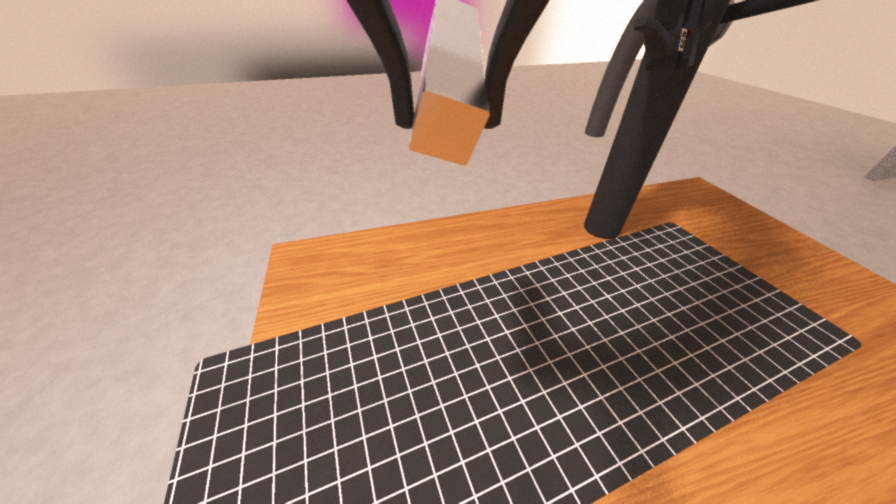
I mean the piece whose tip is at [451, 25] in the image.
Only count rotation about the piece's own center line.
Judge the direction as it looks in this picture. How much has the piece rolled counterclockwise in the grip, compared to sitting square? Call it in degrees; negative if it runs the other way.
-18
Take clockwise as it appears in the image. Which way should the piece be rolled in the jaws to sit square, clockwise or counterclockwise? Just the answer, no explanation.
counterclockwise
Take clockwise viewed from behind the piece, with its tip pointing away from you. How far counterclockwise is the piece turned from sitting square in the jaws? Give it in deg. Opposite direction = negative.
-18
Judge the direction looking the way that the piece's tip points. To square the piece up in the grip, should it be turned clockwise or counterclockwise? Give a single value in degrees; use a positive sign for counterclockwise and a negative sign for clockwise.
18
